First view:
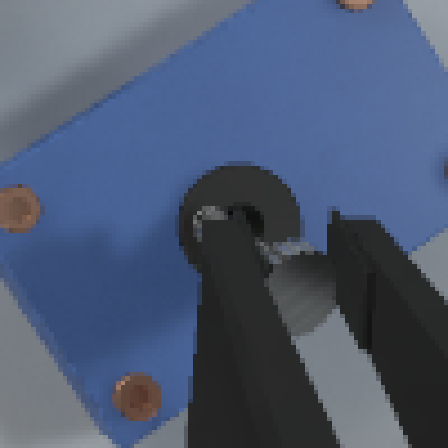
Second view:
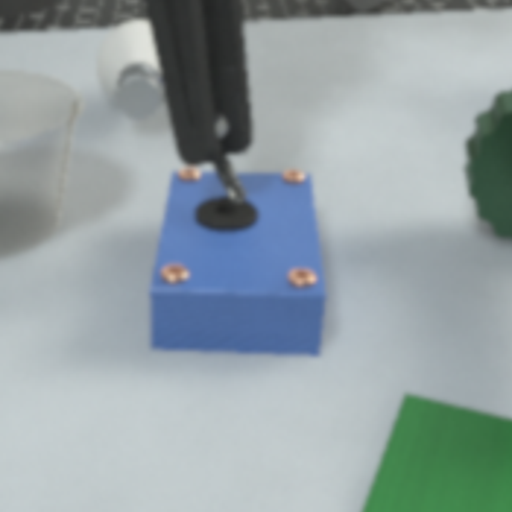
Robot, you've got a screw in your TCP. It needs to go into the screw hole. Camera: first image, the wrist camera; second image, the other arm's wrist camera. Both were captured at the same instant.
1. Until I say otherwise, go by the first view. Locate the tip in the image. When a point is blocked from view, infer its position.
(207, 222)
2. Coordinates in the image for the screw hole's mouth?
(242, 226)
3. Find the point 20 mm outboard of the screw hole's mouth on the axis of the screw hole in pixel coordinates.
(288, 228)
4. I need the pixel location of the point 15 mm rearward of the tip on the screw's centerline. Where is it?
(265, 267)
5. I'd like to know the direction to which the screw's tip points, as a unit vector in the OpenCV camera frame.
[-0.40, -0.33, 0.86]
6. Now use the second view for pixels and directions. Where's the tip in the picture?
(239, 198)
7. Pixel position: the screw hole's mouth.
(226, 209)
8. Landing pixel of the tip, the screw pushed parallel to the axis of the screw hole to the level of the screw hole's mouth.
(239, 203)
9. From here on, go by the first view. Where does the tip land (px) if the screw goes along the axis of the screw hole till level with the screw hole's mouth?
(204, 222)
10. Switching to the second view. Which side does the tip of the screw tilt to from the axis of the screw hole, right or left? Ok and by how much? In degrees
27° right
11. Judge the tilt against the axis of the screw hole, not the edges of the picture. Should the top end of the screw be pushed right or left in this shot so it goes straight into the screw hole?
Right.
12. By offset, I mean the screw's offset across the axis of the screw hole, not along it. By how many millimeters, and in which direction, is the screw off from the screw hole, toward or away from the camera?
4.2 mm away from the camera
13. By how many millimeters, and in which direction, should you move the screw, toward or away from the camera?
4.2 mm toward the camera
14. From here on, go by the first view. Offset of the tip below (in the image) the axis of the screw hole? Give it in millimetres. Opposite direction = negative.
-0.2
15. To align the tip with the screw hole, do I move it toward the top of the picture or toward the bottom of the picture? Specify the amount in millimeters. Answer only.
0.2 mm down
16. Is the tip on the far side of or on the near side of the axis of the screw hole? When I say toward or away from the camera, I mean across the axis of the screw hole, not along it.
Near side
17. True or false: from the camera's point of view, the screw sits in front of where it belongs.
True
